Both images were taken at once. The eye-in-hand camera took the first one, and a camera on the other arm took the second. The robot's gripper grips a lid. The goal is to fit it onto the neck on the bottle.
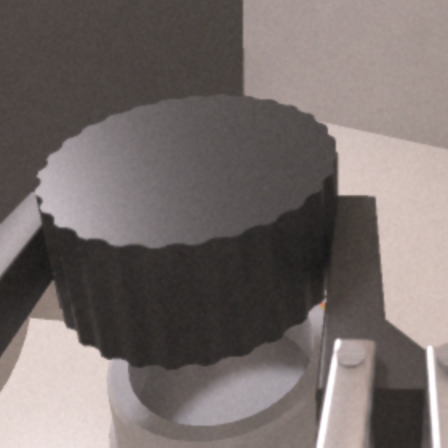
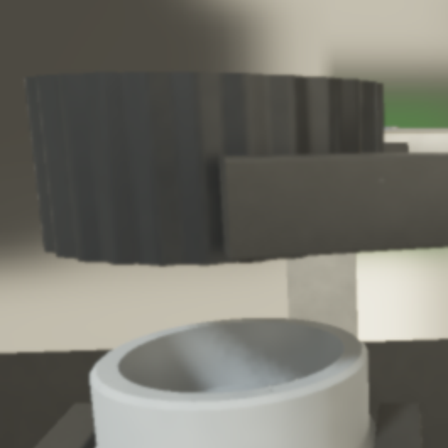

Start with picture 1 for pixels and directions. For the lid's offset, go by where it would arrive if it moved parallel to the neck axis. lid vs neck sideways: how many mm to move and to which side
2.0 mm, right
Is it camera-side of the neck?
No.
